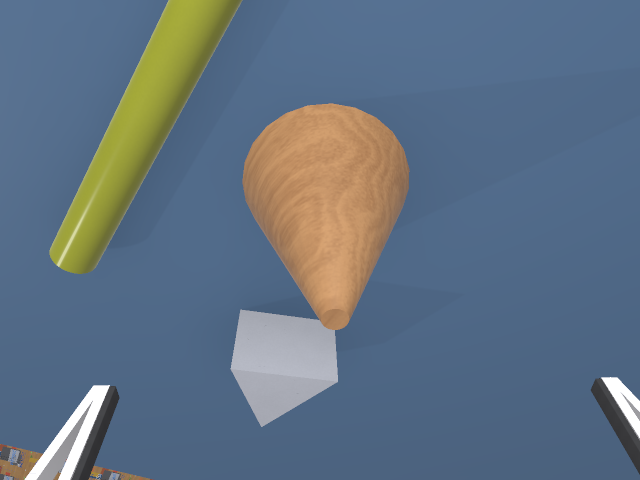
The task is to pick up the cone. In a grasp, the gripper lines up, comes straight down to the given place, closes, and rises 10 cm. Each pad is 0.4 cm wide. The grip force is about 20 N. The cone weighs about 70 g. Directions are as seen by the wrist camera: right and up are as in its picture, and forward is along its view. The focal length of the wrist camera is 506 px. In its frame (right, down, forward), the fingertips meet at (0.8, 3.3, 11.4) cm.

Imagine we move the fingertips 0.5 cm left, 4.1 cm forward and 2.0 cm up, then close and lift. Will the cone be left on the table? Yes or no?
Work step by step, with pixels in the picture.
Open fingertips: (156, 285) and (504, 280)
Their height above the table: 6.7 cm
Way in: clear.
The fingers overlap it by 1.5 cm from their tips.
Width at the pads: 1.8 cm
Once gripped, the pads press on it about 20° from head-on.
Weight: about 70 g
Center of mass: (328, 213), 0.1 cm horizontally from the middle of where it's gripped
The pads can hold that.
Answer: No

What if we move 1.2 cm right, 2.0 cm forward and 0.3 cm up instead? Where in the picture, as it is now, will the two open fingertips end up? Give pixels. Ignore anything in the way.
(194, 355) and (596, 349)

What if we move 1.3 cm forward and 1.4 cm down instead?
(138, 432) and (564, 425)

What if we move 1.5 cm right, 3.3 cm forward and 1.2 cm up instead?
(215, 315) and (583, 310)

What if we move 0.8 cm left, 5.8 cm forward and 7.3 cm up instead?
(163, 122) and (479, 120)

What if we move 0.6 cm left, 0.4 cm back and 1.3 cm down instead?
(82, 459) and (574, 450)

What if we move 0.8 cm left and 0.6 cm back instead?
(68, 400) and (571, 392)
